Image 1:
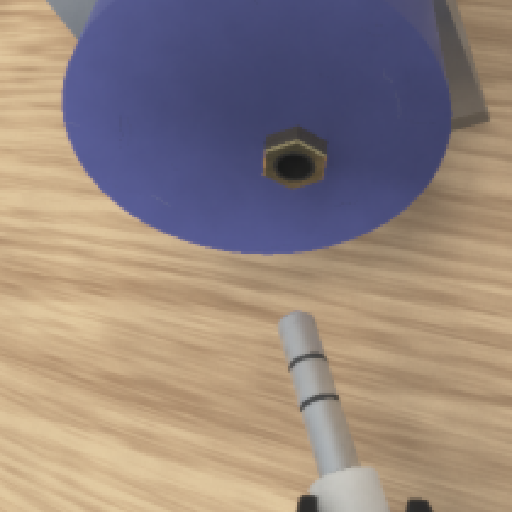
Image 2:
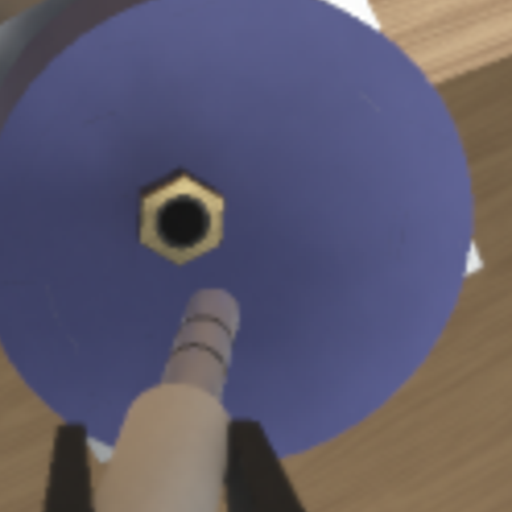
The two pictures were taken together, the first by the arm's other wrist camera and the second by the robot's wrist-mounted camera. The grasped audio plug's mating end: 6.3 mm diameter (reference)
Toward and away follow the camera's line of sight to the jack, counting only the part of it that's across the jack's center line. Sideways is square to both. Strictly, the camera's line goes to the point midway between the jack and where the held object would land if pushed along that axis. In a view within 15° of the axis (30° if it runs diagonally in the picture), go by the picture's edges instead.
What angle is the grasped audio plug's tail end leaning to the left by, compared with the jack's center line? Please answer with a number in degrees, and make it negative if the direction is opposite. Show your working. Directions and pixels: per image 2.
Tip at x=213, y=310
30 mm back along its center line: x=178, y=432
If it were straight, that would be at x=264, y=424
The difference has a component of 81.2 px to the left
At about 10.46 px/mm, that's 81.2 / 10.46 = 7.8 mm
Its tail end leans asin(7.8 / 30) = 15° that way, so its tip points to the right
Final answer: +15

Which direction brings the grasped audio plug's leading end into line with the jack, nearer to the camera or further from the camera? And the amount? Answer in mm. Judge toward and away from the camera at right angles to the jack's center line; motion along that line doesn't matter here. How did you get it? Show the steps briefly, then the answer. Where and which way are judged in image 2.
Image 2: tip at x=213, y=310, jack at x=182, y=221
Image 1: tip at x=294, y=319, jack at x=294, y=166
Let g be the gap along the axis, d the offset away from image 2's camera, and s the offset to the right in image 2
s ≈ -1.1 mm
In image 2 it looks 10.9 mm out along the axis: 0.33 g + 0.94 d + 0.01 s = 10.9
In image 1 it looks 25.1 mm out along the axis: 0.7 g - 0.65 d + 0.29 s = 25.1
Solving: g = 35.5 mm, d = -0.9 mm
Final answer: 0.9 mm further
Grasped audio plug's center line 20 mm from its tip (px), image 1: x=325, y=423
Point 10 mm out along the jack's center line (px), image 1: x=292, y=204
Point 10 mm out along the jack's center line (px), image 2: x=192, y=243
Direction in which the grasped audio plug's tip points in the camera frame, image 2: [0.23, -0.40, 0.89]
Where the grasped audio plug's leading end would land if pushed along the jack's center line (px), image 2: x=173, y=220
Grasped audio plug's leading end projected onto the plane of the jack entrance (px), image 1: x=301, y=168
